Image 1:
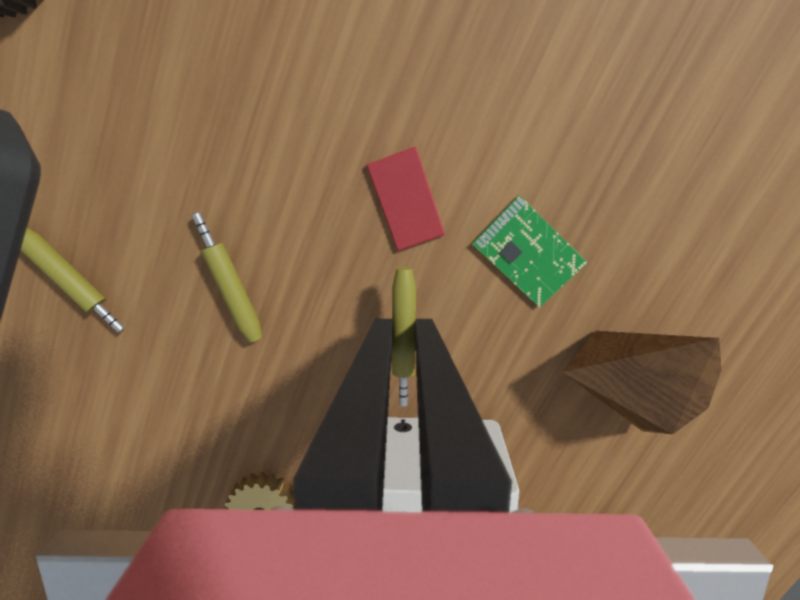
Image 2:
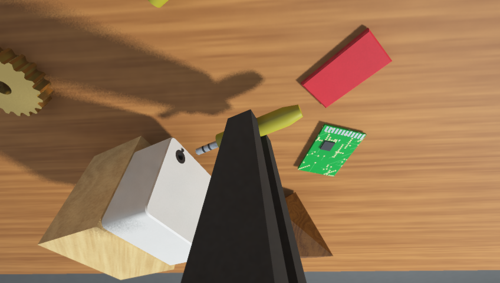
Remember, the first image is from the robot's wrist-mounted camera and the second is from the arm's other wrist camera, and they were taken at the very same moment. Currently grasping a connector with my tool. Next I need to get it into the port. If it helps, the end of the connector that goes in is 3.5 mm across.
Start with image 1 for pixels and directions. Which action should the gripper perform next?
Shift the connector 1.0 mm away from the camera. Then push it straight in.

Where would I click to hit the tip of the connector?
[403, 405]

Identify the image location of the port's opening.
[402, 427]

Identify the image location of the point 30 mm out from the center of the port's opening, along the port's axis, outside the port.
[403, 359]

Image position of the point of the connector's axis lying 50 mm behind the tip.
[404, 282]

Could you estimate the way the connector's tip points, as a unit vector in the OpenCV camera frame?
[0.00, 0.96, 0.26]

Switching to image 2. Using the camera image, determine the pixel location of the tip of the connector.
[196, 152]

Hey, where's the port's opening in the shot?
[180, 156]

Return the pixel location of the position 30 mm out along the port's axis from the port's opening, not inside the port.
[230, 138]

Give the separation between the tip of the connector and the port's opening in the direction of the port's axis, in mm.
10.6 mm

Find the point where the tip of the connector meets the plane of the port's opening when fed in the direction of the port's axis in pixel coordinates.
[180, 158]

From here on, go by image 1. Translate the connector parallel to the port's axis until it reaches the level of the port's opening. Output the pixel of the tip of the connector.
[403, 428]
